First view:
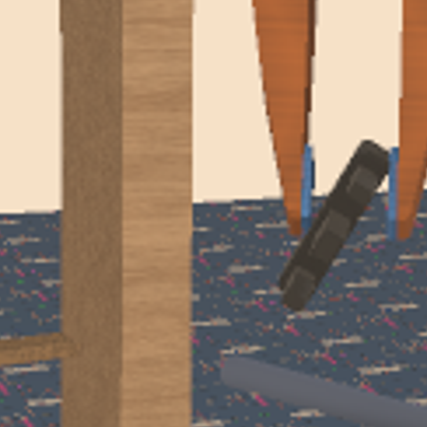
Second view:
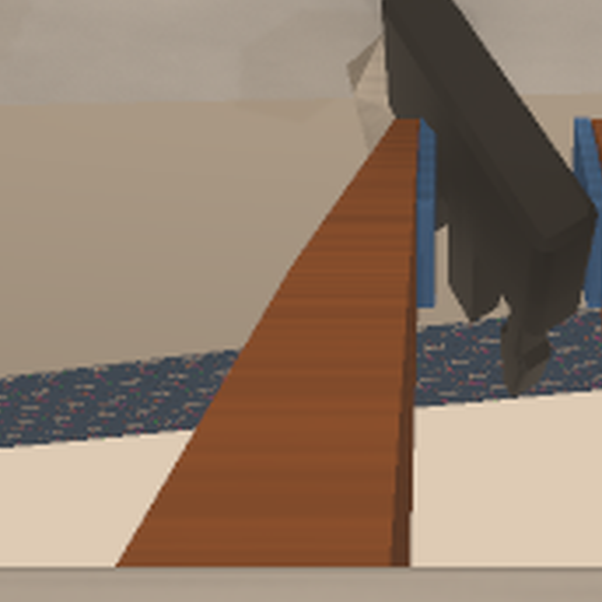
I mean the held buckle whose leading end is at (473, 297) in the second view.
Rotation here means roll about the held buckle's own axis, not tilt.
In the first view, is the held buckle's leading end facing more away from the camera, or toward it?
Toward

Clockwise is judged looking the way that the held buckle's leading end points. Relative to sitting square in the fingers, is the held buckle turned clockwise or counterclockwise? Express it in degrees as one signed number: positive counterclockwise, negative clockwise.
+30

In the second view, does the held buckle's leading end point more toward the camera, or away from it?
Away

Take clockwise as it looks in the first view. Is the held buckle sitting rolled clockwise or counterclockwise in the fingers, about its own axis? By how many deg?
Clockwise, 30 degrees

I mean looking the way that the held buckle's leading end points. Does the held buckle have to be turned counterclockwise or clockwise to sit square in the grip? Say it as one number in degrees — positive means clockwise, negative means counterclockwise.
+30

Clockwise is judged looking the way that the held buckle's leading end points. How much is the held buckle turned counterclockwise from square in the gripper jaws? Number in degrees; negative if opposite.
+30
